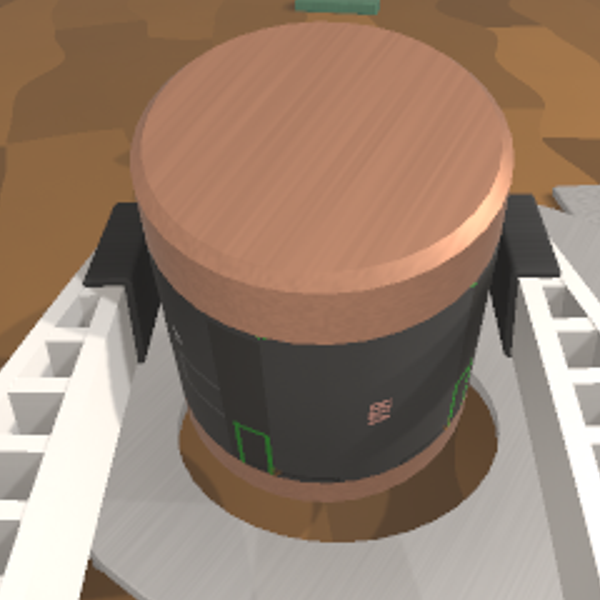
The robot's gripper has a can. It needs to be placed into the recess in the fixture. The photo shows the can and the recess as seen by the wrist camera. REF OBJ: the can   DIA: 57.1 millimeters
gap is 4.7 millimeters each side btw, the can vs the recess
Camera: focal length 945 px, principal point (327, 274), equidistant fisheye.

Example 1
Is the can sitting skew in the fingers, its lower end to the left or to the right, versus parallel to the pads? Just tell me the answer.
left
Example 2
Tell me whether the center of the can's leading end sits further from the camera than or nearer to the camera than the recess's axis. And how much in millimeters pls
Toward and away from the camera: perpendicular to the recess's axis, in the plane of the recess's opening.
further, 3.2 mm
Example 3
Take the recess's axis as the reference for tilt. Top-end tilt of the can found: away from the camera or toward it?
The top end is tilted 18.7° toward the camera.
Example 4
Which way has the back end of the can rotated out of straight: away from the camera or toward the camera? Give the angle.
Toward the camera, 18.7°
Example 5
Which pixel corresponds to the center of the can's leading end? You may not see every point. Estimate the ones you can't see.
(325, 378)
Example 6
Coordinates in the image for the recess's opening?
(338, 420)
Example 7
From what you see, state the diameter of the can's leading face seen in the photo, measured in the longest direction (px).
259 px
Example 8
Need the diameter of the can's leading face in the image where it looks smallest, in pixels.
220 px
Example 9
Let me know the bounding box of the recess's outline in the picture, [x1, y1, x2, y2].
[177, 325, 499, 541]
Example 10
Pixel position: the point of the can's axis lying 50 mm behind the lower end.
(322, 213)
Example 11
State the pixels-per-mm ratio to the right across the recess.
4.9
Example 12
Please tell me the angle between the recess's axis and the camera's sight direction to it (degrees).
47.9 degrees
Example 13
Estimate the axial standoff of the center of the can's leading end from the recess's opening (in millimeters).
8.6 mm
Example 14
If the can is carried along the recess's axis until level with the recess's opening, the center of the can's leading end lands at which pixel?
(325, 409)
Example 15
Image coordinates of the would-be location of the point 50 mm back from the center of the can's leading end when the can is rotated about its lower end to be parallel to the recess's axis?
(323, 155)
